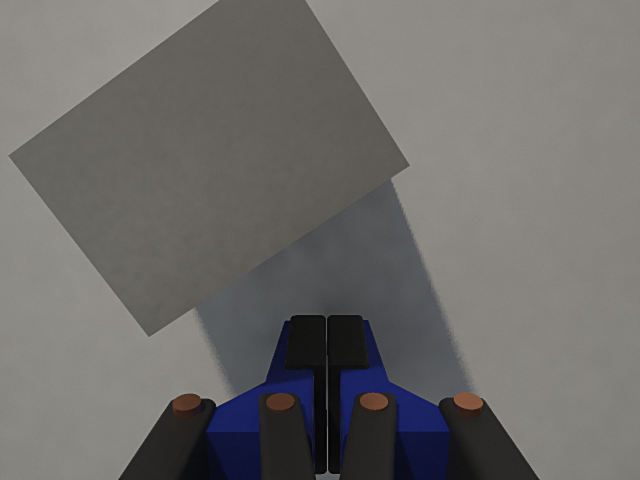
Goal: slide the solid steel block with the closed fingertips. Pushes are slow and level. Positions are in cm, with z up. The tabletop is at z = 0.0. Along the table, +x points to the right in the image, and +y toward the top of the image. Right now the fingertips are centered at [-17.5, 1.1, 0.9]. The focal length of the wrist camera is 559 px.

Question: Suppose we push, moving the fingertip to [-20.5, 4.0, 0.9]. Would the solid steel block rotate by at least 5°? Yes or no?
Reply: Yes

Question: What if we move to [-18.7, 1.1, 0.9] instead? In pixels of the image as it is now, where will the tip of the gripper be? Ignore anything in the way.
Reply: [272, 363]

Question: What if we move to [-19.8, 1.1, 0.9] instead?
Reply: [224, 365]

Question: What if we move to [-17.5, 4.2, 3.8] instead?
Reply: [327, 265]

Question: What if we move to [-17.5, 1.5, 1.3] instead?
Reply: [326, 356]
